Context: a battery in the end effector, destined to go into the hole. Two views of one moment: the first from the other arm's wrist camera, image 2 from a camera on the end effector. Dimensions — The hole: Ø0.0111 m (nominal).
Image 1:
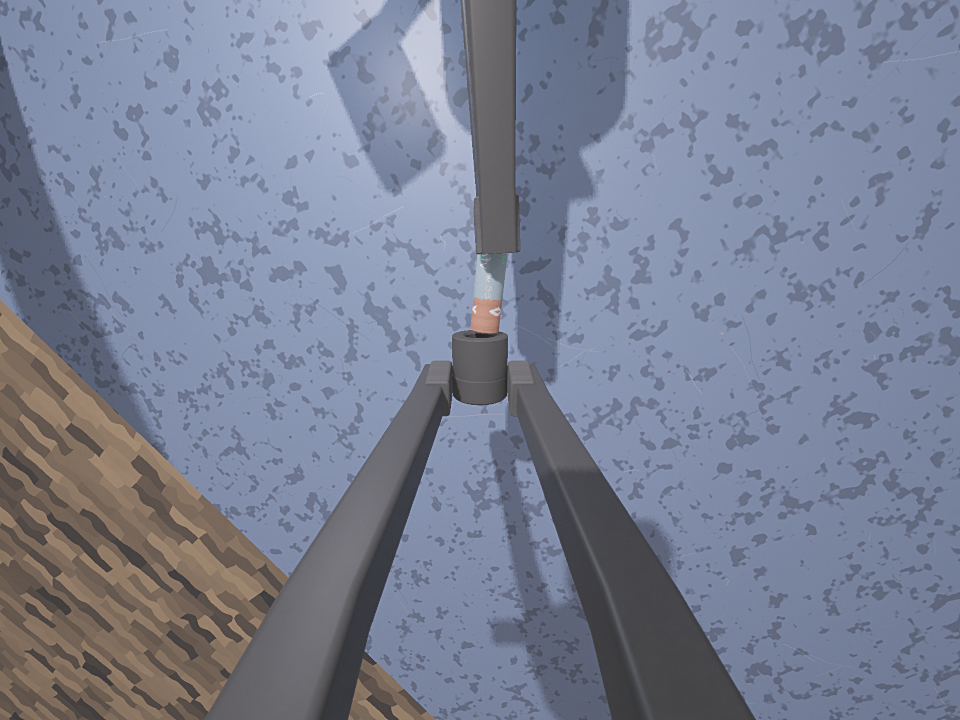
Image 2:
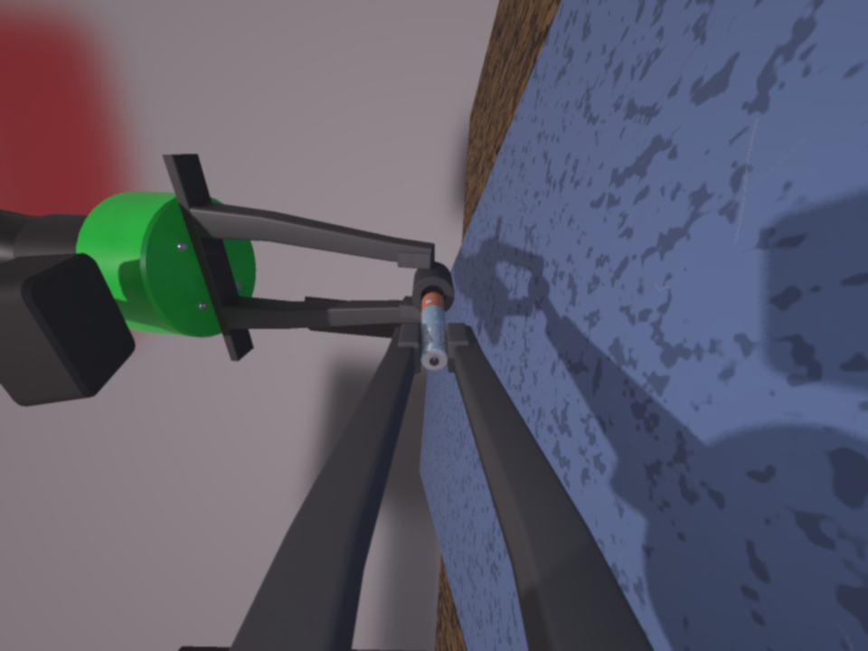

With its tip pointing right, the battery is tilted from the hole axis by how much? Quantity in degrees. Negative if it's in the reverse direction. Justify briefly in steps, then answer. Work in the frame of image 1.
Tip at (484, 331)
20 mm back along its center line: (490, 275)
If it were straight, that would be at (484, 275)
The difference has a component of 5.6 px right
At about 2.82 px/mm, that's 5.6 / 2.82 = 2.0 mm
Its back end leans asin(2.0 / 20) = 6° that way, so its tip points left
=> -6
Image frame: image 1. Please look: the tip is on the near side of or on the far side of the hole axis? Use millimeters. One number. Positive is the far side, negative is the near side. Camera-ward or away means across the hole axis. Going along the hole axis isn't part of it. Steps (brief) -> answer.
Image 1: tip at (484, 331), hole at (480, 334)
Image 2: tip at (433, 301), hole at (433, 297)
Let g be the gap along the axis, d the offset away from image 1's camera, and s the offset to the right in image 1
s ≈ 1.7 mm
In image 1 it looks 1.3 mm out along the axis: 0.98 g + 0.2 d = 1.3
In image 2 it looks -0.1 mm across the axis (right is positive): 1.0 d - 0.04 s = -0.1
Solving: g = 1.3 mm, d = 0.0 mm
=> 0.0
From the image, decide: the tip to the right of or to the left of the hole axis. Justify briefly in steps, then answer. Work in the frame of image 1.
Tip at (484, 331), hole at (480, 334)
Gap along the axis ≈ 1.4 mm
Pushed straight in, it lands at (484, 334)
Its miss has a component of 4.6 px right
Scale that way ≈ 2.71 px/mm
Offset = 4.6 / 2.71 = 1.7 mm
=> right
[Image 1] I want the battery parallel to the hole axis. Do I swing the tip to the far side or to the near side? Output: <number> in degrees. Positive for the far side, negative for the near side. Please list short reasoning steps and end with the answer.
If it were straight, the battery would be seen about 79° from end-on
It's seen about 79° from end-on
Its back end leans 79 - 79 = 0°
=> 0
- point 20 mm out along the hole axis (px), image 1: (480, 279)
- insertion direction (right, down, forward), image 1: [0.00, 0.96, 0.26]
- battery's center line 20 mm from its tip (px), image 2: (433, 324)
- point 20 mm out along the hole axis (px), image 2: (433, 316)
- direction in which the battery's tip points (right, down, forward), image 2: [-0.01, -0.57, 0.82]
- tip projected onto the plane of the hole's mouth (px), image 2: (433, 300)
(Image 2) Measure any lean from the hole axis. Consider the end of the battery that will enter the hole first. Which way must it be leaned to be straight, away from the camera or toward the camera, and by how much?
Away from the camera, 6°
